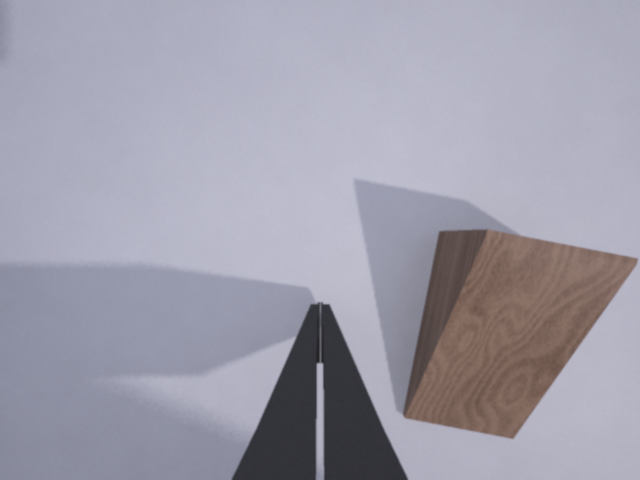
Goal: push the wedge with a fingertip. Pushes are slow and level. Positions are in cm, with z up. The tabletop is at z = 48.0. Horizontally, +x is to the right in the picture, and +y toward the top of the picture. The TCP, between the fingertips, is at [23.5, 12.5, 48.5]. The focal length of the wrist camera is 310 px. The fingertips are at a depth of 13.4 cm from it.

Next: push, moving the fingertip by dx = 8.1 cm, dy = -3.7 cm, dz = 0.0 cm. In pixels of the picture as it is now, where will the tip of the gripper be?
[506, 399]

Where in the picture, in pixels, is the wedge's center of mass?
[497, 314]

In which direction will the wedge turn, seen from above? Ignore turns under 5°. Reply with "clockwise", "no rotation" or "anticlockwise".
anticlockwise
